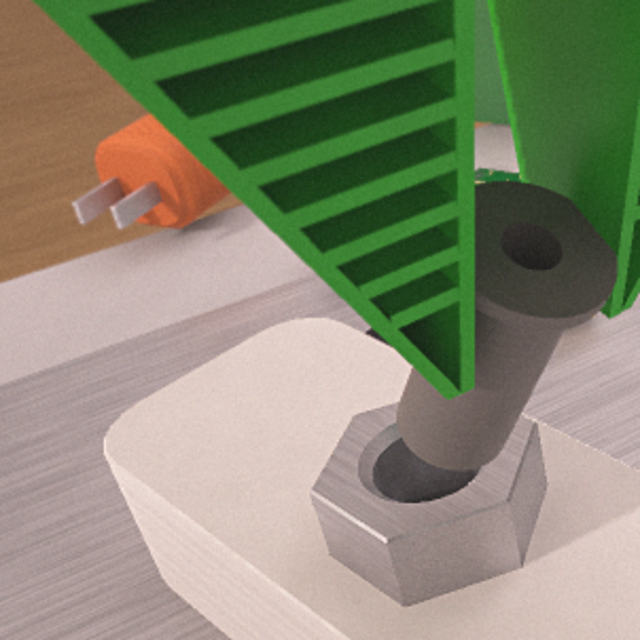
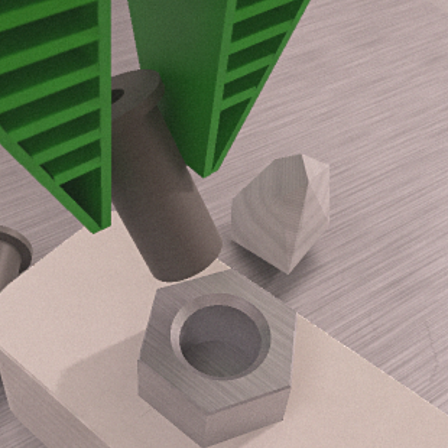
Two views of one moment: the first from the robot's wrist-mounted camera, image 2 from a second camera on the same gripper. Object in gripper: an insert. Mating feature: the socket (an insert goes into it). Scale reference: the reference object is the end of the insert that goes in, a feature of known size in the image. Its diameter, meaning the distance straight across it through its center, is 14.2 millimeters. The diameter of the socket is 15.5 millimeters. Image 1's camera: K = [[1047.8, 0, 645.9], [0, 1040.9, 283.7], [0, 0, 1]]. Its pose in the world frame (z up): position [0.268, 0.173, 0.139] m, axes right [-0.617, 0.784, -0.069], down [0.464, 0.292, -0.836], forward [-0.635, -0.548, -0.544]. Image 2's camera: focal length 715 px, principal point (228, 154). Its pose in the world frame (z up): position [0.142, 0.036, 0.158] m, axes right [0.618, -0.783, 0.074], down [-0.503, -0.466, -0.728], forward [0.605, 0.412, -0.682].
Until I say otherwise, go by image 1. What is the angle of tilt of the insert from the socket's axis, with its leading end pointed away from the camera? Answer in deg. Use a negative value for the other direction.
21
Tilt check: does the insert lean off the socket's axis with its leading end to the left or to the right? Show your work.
Leading end at (453, 421)
30 mm back along its center line: (522, 267)
If it were straight, that would be at (407, 213)
The difference has a component of 96.1 px to the right
At about 9.38 px/mm, that's 96.1 / 9.38 = 10.2 mm
Its tail end leans asin(10.2 / 30) = 20° that way, so its leading end points to the left
Final answer: Left
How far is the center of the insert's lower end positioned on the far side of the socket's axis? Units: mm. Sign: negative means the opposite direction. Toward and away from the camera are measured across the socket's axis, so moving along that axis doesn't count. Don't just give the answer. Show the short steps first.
Image 1: leading end at (453, 421), socket at (426, 454)
Image 2: leading end at (186, 254), socket at (220, 334)
Let g be the gap along the axis, d the offset away from image 1's camera, and s the offset to the right in image 1
s ≈ 4.4 mm
In image 1 it looks 3.1 mm out along the axis: 0.76 g + 0.64 d - 0.01 s = 3.1
In image 2 it looks 13.2 mm out along the axis: 0.54 g - 0.77 d - 0.33 s = 13.2
Solving: g = 12.7 mm, d = -10.1 mm
Final answer: -10.1
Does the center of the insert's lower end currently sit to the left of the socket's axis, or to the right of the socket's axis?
Right
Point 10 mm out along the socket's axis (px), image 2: (224, 303)
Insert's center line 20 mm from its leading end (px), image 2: (140, 166)
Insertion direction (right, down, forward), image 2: [-0.07, 0.73, 0.68]
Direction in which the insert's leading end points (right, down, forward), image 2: [0.36, 0.81, 0.46]
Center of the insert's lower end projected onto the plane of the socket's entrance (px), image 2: (184, 296)
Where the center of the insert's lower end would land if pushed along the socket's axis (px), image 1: (469, 494)
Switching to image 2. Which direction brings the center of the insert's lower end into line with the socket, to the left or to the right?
Right
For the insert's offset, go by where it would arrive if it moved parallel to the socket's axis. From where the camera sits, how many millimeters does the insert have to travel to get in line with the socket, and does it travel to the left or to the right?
7.6 mm, to the right
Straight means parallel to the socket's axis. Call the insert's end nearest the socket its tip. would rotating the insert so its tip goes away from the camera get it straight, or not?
yes
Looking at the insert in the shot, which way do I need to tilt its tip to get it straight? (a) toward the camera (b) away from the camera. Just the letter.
b
